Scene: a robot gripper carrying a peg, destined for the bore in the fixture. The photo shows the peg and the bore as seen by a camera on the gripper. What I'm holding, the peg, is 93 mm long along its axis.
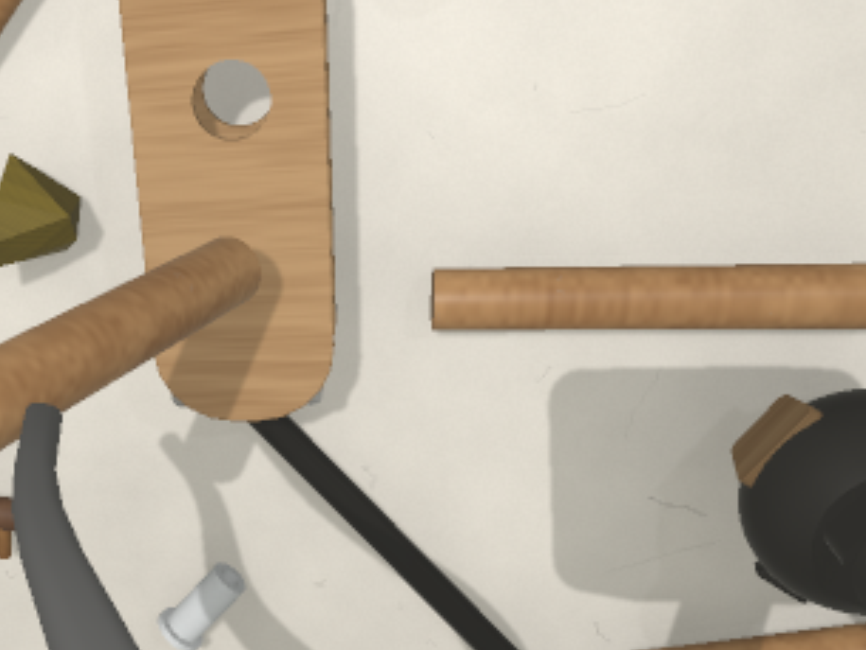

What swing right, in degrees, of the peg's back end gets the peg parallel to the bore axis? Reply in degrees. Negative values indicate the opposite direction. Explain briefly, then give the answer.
Leading end at [229, 270]
50 mm back along its center line: [95, 343]
If it were straight, that would be at [195, 360]
The difference has a component of 103.9 px left
At about 5.99 px/mm, that's 103.9 / 5.99 = 17.3 mm
Its back end leans asin(17.3 / 50) = 20° that way, so its leading end points right
=> 20
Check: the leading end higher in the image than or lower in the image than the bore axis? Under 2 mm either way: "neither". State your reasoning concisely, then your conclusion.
Leading end at [229, 270], bore at [231, 100]
Gap along the axis ≈ 13.7 mm
Pushed straight in, it lands at [236, 252]
Its miss has a component of 150.9 px down in the image
Scale that way ≈ 4.83 px/mm
Offset = 150.9 / 4.83 = 31.2 mm
=> Lower
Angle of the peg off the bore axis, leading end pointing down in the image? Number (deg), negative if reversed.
0
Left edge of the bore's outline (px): [192, 99]
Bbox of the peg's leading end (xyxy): [198, 236, 260, 304]
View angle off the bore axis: 10°
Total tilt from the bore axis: 20°
